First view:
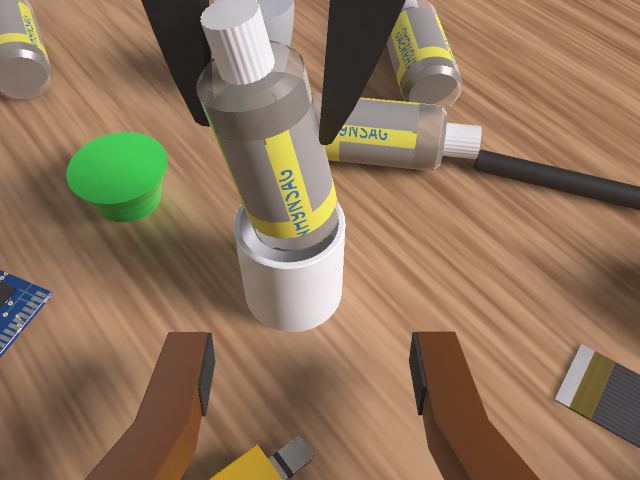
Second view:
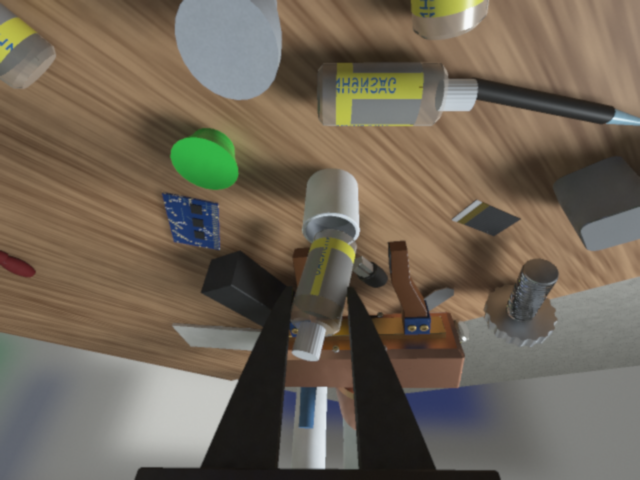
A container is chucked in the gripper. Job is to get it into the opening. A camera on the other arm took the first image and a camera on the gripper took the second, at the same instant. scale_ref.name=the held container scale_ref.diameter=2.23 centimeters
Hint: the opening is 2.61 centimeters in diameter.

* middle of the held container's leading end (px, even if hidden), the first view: (297, 221)
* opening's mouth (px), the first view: (289, 221)
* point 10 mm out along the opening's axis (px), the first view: (287, 196)
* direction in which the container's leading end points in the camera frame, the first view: [0.18, 0.62, 0.76]
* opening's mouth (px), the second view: (330, 232)
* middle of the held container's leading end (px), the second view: (335, 240)
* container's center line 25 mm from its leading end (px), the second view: (324, 282)
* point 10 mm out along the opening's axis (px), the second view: (330, 248)
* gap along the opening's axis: 3.4 mm
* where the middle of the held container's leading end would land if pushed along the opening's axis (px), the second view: (335, 235)
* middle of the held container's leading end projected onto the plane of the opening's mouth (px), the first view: (298, 229)

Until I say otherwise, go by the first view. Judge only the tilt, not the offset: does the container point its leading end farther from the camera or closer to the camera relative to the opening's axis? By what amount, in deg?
3 deg closer

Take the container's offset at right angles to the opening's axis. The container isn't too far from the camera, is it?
No, it isn't.

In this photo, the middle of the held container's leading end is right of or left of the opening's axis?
right

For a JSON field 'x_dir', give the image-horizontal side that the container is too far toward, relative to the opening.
right

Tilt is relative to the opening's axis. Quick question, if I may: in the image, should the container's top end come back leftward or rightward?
It should come back 10° rightward.

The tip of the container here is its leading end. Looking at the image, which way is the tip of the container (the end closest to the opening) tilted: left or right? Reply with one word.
right
